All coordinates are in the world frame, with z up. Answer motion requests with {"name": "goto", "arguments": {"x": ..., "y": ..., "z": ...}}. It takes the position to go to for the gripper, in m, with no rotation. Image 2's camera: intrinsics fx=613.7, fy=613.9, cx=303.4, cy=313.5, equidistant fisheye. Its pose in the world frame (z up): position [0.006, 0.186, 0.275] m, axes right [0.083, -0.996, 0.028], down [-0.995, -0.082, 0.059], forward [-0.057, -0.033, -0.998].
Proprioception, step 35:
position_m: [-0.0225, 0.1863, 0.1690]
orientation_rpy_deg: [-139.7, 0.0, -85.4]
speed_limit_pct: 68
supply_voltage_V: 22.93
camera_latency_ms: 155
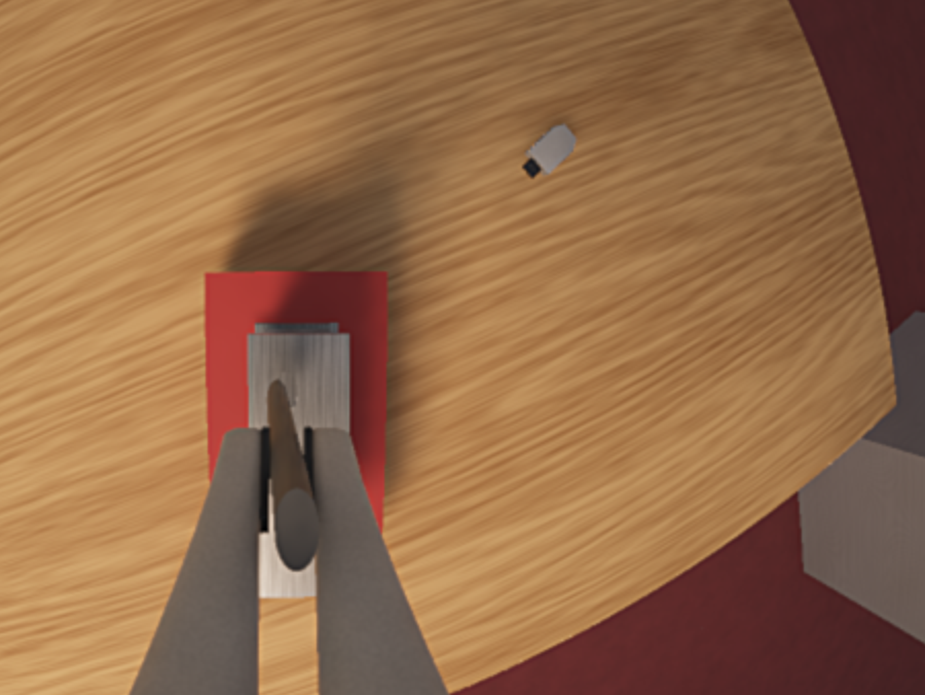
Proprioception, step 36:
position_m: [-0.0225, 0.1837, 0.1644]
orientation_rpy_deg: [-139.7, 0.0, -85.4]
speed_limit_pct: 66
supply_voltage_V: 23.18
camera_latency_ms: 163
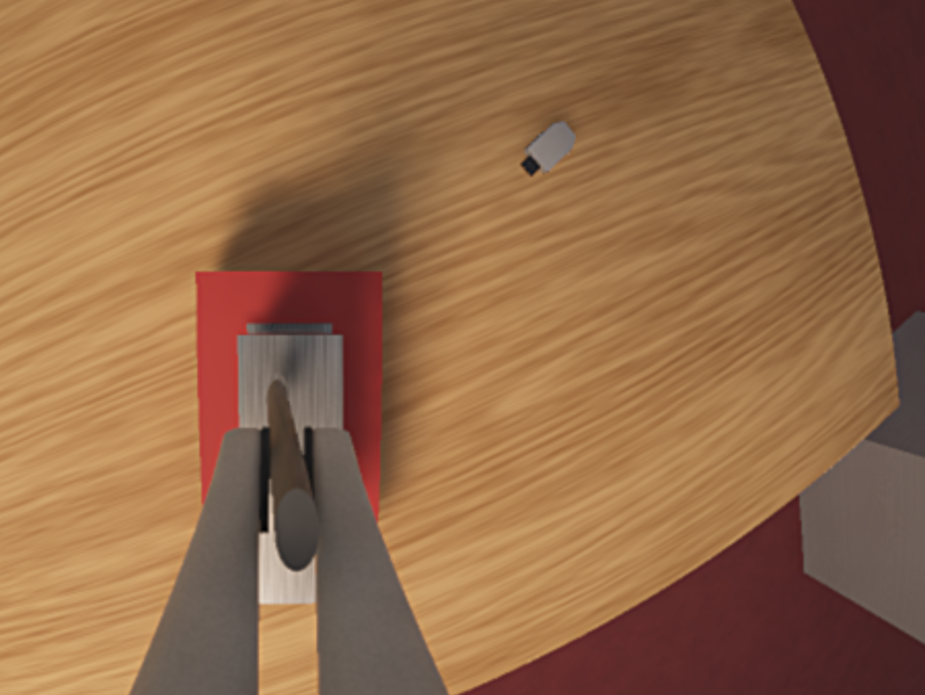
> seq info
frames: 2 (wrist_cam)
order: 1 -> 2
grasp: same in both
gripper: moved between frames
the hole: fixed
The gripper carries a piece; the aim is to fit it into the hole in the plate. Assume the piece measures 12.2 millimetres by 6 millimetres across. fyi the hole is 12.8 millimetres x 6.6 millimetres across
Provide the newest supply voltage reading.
23.18 V
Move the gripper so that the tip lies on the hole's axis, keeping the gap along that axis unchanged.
{"name": "goto", "arguments": {"x": -0.0224, "y": 0.1837, "z": 0.1644}}
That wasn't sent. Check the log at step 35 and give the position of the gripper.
[-0.0225, 0.1863, 0.1690]
